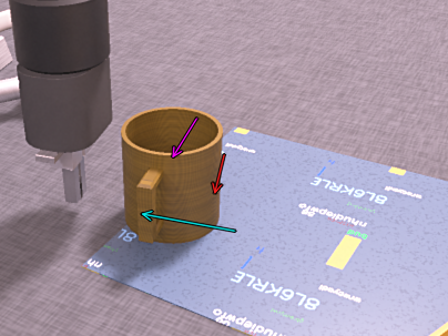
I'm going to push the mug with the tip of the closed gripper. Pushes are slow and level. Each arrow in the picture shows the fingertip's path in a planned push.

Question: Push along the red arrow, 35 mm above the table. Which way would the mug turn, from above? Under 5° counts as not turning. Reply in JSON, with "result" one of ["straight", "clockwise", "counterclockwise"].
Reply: {"result": "clockwise"}

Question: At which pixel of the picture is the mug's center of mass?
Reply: [169, 184]

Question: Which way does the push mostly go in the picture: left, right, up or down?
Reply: down

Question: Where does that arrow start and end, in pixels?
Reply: From [224, 154] to [214, 192]
